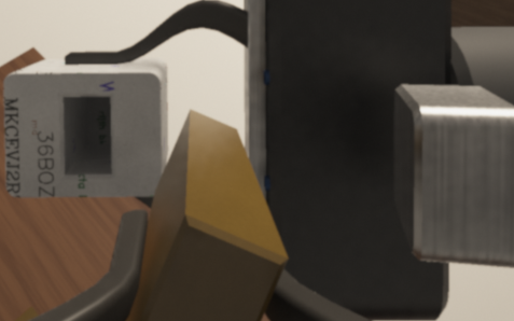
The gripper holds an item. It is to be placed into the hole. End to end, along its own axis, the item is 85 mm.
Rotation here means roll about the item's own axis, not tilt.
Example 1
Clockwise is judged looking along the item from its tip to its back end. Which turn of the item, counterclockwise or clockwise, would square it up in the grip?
clockwise
